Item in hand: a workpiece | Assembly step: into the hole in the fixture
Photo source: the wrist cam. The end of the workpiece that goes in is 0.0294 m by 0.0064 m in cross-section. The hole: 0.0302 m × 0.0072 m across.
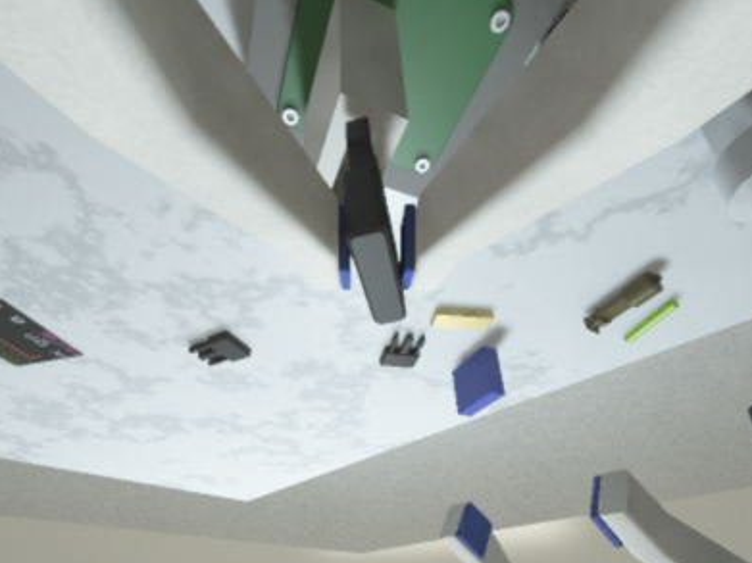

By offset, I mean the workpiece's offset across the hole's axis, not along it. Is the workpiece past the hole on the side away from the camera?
No

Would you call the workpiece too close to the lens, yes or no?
Yes

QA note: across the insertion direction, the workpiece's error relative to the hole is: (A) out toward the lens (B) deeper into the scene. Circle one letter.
A

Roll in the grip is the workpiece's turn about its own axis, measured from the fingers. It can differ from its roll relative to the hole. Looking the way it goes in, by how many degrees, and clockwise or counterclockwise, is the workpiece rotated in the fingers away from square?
It's rotated 12.7° counterclockwise away from square.

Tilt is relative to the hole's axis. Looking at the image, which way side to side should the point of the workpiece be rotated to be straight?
Right

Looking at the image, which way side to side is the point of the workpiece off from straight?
Left

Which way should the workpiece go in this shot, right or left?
It should go left.

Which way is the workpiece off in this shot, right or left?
It's off to the right.

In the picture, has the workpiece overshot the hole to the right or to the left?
It has overshot to the right.

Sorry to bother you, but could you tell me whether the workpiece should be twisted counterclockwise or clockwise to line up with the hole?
Clockwise

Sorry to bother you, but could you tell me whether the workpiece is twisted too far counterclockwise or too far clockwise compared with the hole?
Counterclockwise

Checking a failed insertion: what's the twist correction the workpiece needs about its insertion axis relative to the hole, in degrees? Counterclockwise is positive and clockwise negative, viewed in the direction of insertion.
-34.1°
